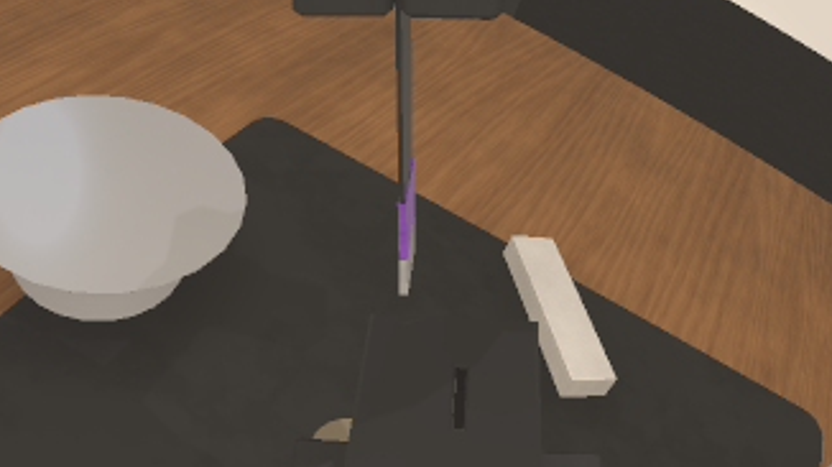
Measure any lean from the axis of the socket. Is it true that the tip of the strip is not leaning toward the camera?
No
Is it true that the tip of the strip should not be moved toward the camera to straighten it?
Yes
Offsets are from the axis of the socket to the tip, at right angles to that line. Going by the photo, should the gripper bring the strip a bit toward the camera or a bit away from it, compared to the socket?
A bit toward the camera, 4.9 mm.
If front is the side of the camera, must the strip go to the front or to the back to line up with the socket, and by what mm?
To the front, 4.9 mm.
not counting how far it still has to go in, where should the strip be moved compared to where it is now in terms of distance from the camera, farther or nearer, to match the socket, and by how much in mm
nearer, 4.9 mm
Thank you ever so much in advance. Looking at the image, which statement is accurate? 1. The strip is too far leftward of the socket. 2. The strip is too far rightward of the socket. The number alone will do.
1
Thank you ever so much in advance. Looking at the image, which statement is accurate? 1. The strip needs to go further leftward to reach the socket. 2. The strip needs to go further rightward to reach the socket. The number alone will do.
2
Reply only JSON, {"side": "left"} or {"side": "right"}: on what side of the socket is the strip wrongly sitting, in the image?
{"side": "left"}
